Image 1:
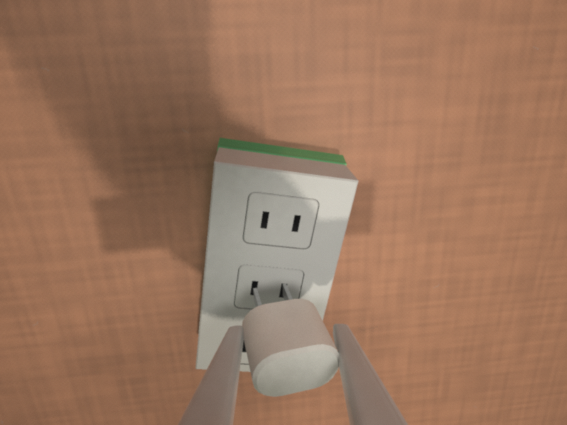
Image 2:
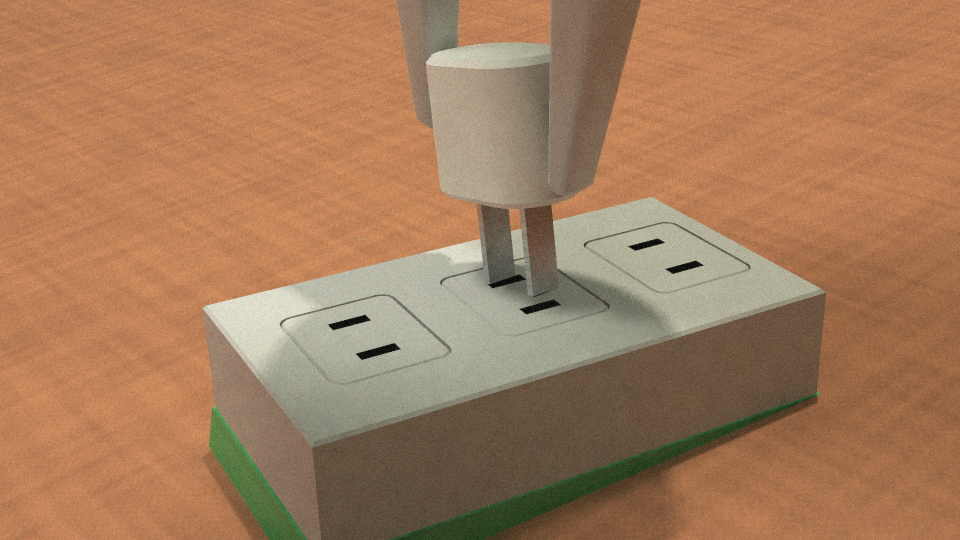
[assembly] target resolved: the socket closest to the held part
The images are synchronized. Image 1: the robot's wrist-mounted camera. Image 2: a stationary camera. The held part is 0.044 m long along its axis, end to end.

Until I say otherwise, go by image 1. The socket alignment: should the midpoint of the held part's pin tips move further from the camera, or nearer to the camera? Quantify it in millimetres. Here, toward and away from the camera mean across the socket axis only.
0 mm
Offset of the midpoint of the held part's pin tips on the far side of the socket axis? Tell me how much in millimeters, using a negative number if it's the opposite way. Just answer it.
0
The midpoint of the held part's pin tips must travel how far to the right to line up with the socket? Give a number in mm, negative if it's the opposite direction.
0
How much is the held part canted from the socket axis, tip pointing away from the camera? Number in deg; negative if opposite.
-2
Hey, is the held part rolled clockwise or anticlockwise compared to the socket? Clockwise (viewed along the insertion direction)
Anticlockwise
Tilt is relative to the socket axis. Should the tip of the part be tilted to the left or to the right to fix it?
The tip should be tilted to the right.
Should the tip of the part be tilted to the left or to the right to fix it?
The tip should be tilted to the right.
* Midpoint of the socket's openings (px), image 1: (268,289)
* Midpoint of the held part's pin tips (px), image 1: (269,291)
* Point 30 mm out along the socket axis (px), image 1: (272,339)
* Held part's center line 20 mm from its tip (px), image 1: (280,322)
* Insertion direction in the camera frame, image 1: [-0.08, -0.40, 0.91]
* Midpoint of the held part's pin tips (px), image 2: (521,286)
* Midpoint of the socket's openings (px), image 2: (522,293)
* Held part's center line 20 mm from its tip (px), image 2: (511,183)
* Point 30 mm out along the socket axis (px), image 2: (520,142)
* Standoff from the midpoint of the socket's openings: 1 mm
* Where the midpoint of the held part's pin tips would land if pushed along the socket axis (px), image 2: (521,293)
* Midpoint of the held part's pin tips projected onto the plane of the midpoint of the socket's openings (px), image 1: (269,289)
